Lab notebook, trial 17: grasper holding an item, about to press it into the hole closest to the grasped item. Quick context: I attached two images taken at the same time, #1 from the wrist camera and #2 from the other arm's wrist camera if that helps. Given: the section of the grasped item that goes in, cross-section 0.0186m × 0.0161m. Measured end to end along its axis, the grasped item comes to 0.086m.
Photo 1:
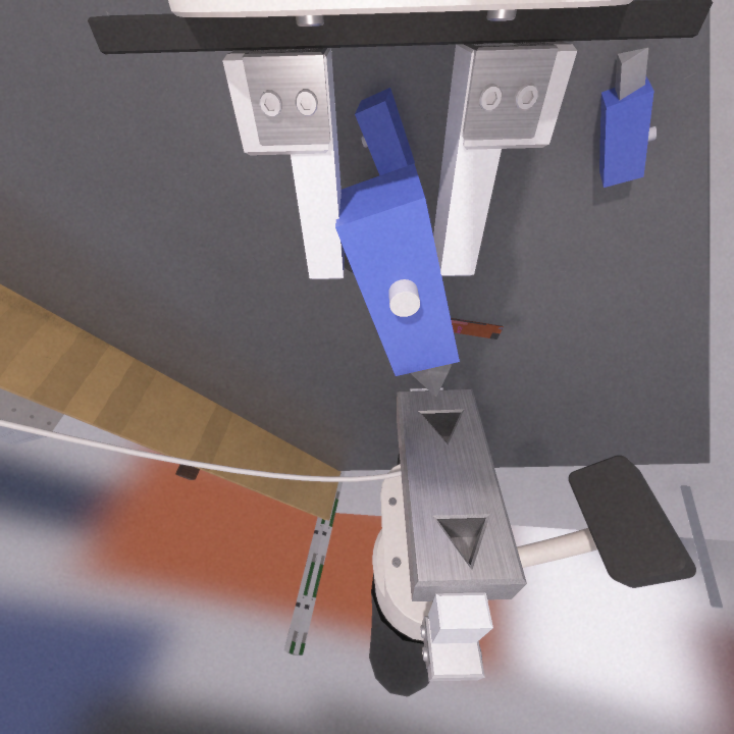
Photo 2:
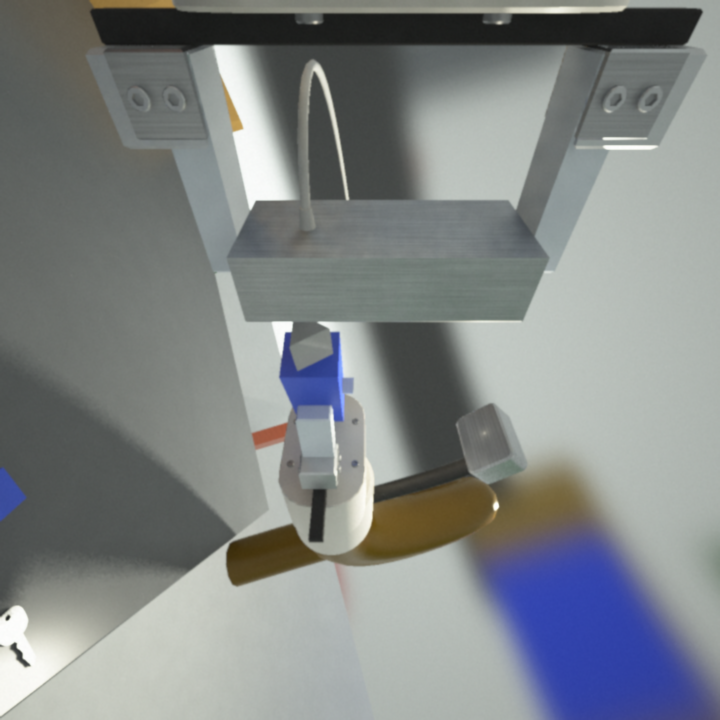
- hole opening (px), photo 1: (443, 421)
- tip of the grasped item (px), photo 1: (433, 379)
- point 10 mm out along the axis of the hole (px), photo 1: (445, 408)
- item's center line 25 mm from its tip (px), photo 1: (421, 340)
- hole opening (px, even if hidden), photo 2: (314, 291)
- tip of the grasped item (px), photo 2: (304, 327)
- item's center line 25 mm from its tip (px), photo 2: (311, 356)
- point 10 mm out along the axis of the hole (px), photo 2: (317, 313)
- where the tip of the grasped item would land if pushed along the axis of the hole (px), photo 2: (297, 282)
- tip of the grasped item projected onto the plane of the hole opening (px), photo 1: (429, 409)

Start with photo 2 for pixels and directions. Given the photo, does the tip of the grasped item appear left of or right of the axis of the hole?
left

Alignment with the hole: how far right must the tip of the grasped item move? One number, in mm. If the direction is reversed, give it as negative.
6

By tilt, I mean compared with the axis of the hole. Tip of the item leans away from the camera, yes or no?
No

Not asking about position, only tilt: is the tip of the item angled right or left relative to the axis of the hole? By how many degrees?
3 degrees left

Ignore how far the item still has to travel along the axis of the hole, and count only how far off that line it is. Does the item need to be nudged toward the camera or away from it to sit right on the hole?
Toward it

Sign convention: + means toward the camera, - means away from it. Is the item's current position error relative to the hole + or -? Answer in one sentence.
The error is -.

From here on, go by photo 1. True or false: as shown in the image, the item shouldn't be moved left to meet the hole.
True
